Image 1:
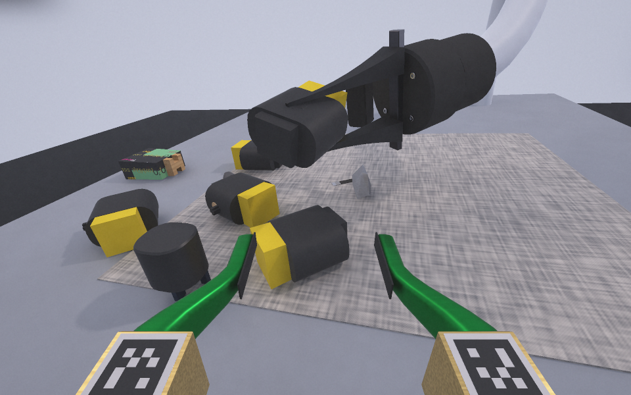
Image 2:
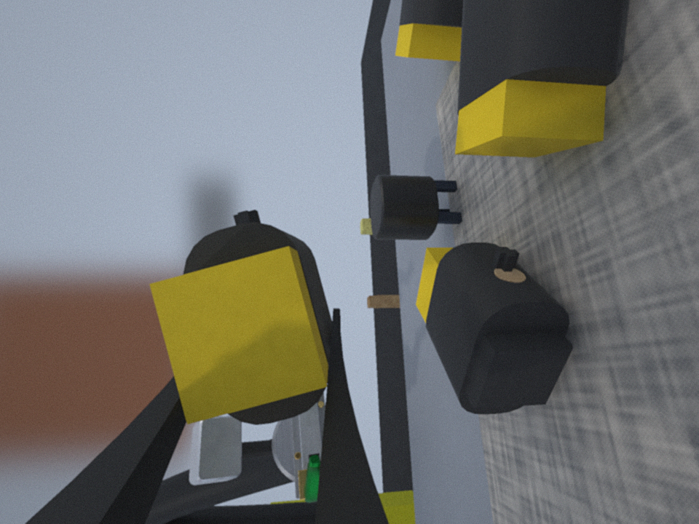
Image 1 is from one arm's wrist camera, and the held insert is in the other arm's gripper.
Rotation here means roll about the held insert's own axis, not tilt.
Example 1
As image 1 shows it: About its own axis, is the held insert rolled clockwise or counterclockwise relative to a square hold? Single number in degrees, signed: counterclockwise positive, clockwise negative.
-15
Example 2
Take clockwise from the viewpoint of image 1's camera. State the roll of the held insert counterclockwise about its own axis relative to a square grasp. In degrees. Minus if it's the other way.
-15
